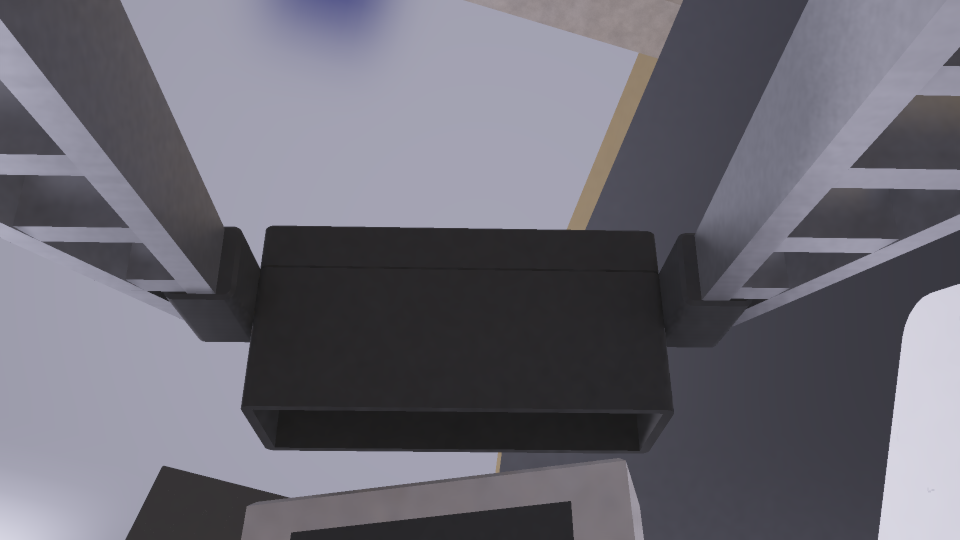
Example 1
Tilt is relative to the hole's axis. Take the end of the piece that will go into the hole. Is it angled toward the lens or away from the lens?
Away from the lens

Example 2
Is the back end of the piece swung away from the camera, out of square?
No

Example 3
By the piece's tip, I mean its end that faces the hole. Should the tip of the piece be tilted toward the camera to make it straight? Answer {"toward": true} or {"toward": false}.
{"toward": true}

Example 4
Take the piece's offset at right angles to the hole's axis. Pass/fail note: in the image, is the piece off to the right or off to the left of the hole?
Off to the left

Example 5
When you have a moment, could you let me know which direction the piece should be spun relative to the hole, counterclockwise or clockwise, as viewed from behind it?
Clockwise

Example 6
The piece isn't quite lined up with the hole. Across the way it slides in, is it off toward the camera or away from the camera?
away

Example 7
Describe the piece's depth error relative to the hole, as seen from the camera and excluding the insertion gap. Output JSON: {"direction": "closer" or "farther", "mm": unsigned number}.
{"direction": "farther", "mm": 3.2}
